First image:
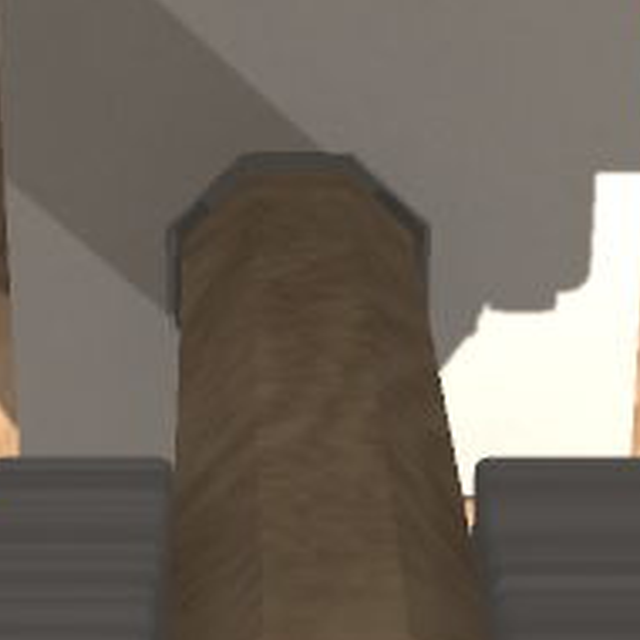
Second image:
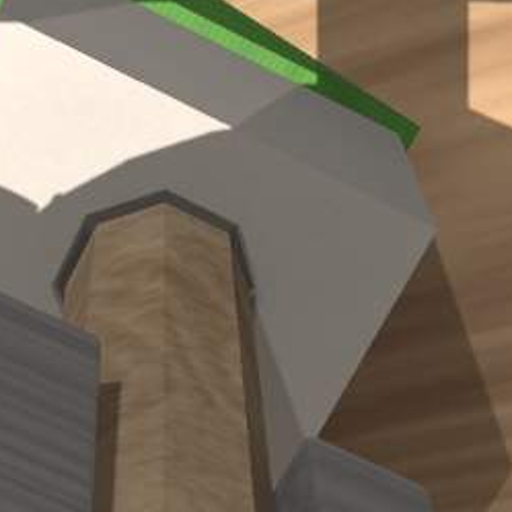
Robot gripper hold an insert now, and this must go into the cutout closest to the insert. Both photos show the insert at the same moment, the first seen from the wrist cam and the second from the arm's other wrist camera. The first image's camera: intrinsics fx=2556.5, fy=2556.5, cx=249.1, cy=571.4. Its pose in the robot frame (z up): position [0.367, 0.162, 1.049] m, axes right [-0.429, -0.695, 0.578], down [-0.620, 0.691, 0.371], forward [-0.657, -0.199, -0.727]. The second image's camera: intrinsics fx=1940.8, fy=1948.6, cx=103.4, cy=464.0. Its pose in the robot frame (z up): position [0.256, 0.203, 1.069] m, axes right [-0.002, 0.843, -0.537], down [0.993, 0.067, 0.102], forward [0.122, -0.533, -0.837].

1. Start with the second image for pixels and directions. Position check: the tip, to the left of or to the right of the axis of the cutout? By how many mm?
0 mm
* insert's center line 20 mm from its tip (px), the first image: [306, 397]
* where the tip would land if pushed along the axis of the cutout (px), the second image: [158, 291]
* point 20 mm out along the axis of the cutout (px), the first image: [308, 393]
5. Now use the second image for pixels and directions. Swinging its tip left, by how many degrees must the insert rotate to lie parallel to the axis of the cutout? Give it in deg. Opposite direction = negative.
0
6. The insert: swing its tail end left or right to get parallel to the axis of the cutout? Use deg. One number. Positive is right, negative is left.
0
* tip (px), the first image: [298, 281]
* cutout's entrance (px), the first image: [298, 278]
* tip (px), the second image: [158, 292]
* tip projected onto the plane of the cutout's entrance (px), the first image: [298, 280]
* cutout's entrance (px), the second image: [157, 292]
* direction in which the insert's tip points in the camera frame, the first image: [-0.01, -0.46, 0.89]
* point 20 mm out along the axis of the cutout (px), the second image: [155, 372]
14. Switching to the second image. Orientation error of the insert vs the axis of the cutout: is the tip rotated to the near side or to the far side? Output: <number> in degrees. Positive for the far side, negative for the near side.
0
